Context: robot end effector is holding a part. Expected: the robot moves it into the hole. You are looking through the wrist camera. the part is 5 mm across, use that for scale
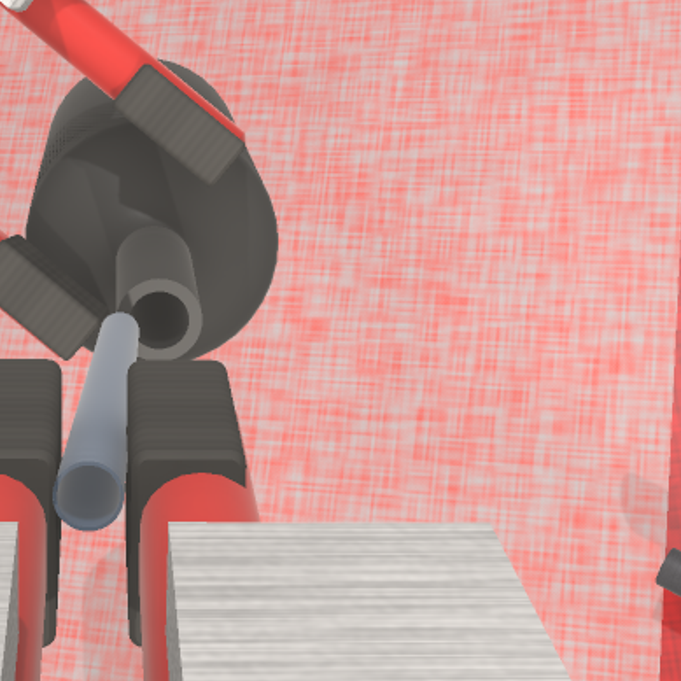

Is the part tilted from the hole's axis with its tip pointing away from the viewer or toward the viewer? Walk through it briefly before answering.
If it were straight, the part would be seen about 16° from end-on
It's seen about 7° from end-on
Its rear end leans 16 - 7 = 9° toward the viewer, so its tip points away from the viewer
=> away
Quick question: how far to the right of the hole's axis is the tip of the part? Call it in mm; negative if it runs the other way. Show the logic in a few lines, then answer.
Tip at (119, 331), hole at (159, 320)
Gap along the axis ≈ 0.6 mm
Pushed straight in, it lands at (119, 330)
Its miss has a component of 39.9 px to the left
Scale that way ≈ 7.75 px/mm
Offset = 39.9 / 7.75 = 5.1 mm
=> -5.1
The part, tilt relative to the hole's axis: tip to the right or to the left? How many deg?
right, 1 deg
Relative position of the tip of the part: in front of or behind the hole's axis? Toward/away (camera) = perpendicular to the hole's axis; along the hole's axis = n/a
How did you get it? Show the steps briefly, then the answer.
Tip at (119, 331), hole at (159, 320)
Gap along the axis ≈ 0.6 mm
Pushed straight in, it lands at (119, 330)
Its miss has a component of 7.7 px away from the viewer
Scale that way ≈ 7.44 px/mm
Offset = 7.7 / 7.44 = 1.0 mm
=> behind
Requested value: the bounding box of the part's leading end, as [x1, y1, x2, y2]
[100, 312, 139, 350]
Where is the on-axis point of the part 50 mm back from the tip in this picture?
(108, 393)
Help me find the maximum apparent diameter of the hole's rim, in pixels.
60 px
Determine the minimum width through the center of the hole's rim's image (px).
57 px
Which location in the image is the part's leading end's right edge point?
(139, 330)
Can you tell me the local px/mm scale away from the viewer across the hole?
7.5
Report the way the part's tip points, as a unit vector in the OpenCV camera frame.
[-0.01, -0.09, 1.00]
